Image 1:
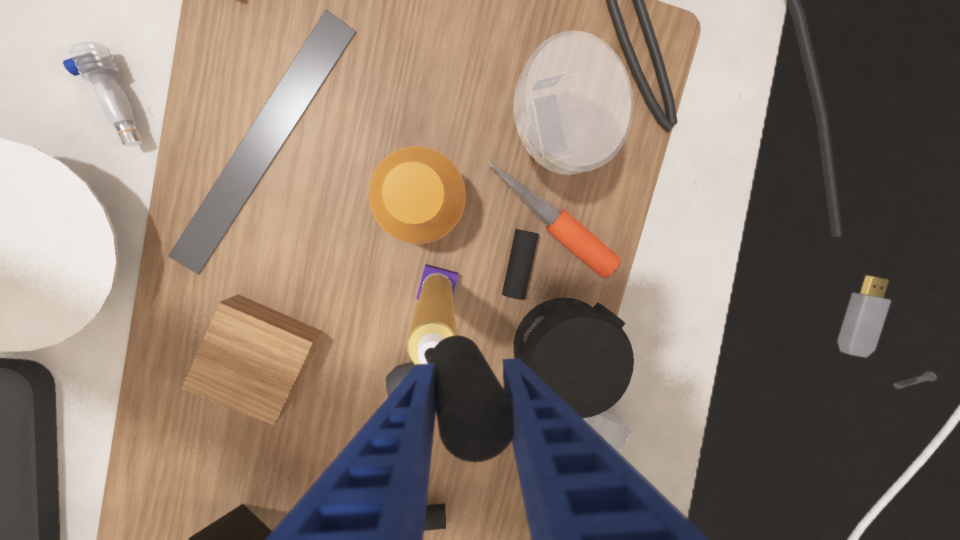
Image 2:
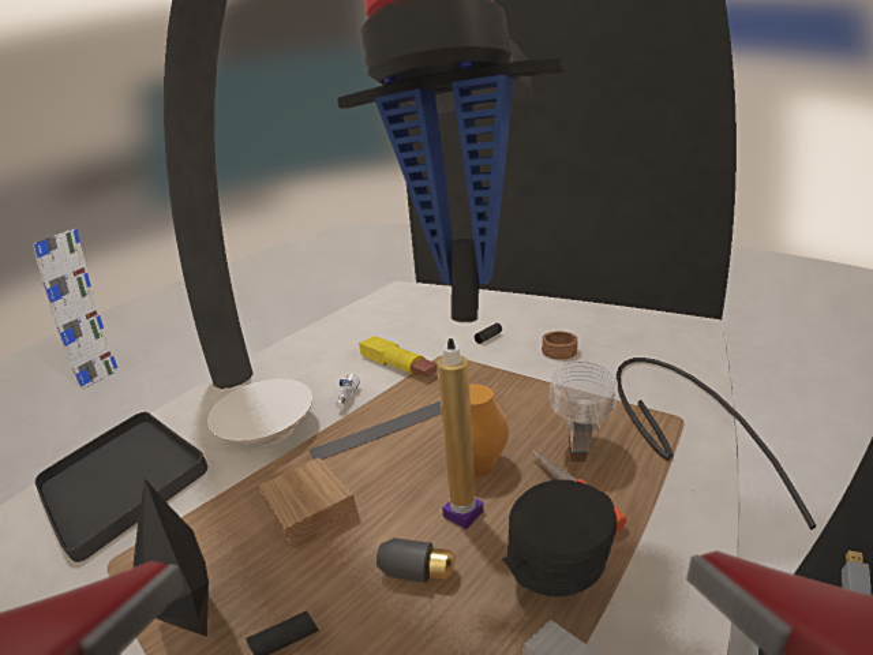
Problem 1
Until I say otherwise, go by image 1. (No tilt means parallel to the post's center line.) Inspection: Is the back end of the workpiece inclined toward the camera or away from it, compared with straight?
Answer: The back end is inclined 4° toward the camera.

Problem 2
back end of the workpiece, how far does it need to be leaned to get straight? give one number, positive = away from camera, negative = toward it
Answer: +4°

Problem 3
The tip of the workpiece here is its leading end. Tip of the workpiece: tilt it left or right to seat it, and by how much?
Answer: Right by 4°

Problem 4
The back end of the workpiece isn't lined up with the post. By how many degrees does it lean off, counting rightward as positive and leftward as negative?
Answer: +4°

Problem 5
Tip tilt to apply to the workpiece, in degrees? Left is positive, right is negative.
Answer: -4°

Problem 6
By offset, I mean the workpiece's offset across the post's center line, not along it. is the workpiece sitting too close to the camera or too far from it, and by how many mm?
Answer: too close to the camera, 4 mm

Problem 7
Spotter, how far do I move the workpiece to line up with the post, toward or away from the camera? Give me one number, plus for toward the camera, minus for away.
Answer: -4 mm

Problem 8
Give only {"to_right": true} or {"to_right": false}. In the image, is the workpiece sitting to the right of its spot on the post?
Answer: {"to_right": true}
